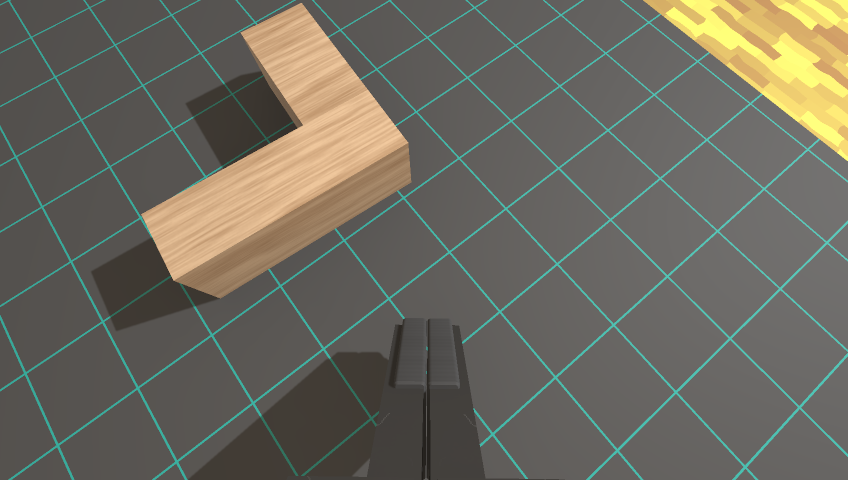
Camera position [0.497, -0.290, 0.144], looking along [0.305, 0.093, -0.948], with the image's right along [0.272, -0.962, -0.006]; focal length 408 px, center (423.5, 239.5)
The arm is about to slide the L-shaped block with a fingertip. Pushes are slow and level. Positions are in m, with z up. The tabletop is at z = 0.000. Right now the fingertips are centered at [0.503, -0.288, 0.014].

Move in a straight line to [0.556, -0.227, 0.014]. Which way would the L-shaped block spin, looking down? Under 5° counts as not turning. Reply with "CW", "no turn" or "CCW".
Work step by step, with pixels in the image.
The push goes from [426, 356] to [302, 160].
In the image, it goes mostly up.
The center of mass is at [300, 153].
The push's line passes through the center of mass.
Pushing up, through the center of mass, slides it with almost no turn.
Answer: no turn
